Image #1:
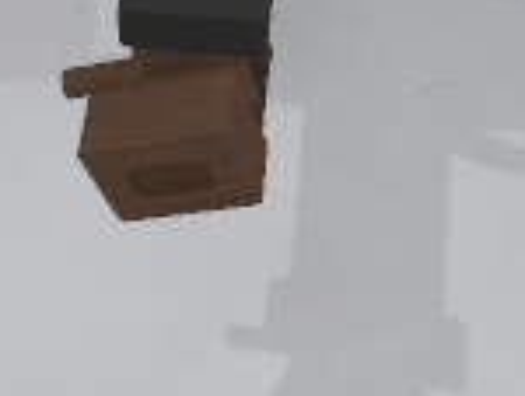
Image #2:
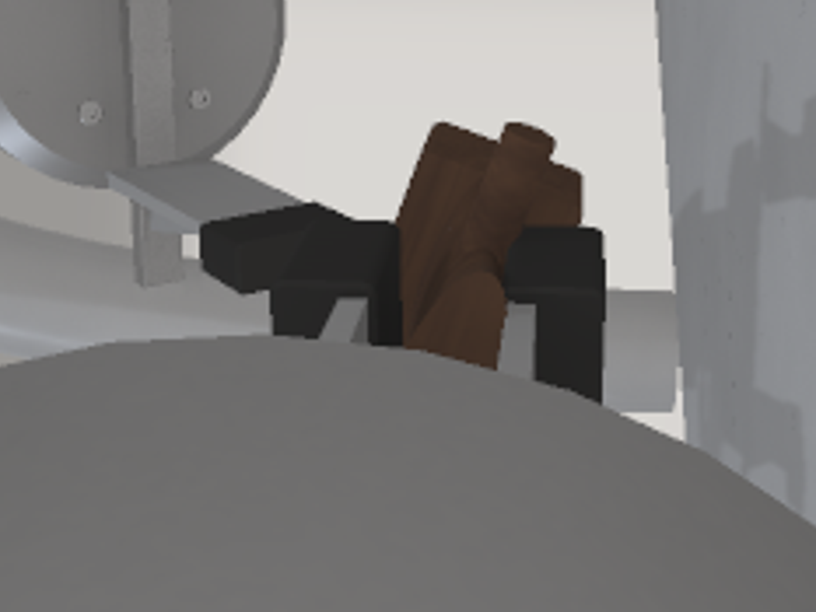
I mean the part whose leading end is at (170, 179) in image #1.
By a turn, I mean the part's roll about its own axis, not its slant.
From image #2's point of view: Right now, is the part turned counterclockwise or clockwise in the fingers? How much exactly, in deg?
19° clockwise

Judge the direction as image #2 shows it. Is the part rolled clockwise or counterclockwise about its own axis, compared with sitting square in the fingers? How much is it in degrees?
19° clockwise

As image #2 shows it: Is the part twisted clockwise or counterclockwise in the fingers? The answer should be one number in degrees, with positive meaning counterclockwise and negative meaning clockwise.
-19
